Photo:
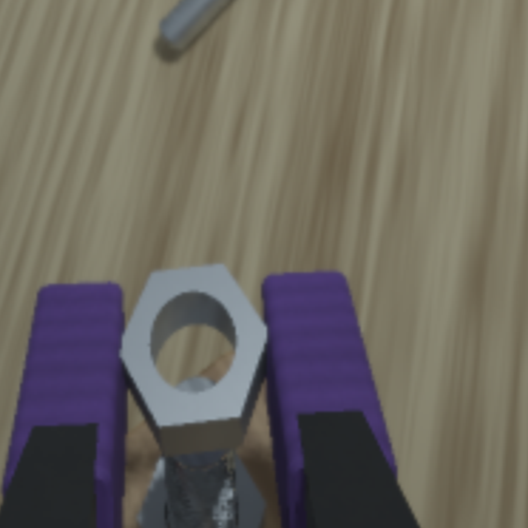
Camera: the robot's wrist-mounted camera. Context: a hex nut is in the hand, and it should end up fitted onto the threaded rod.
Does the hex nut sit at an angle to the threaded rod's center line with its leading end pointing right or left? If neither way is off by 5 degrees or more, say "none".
none
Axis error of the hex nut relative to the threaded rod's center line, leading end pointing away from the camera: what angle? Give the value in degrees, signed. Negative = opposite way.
0
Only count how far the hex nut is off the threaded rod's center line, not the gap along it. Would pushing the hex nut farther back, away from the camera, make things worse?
Yes
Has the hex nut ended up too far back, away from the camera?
Yes
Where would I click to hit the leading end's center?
[197, 372]
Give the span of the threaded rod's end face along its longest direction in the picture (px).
93
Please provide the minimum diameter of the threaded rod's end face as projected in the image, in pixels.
75
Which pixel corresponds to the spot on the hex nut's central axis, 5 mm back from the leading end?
[194, 348]
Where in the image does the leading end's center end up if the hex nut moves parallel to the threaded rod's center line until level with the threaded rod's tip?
[198, 399]
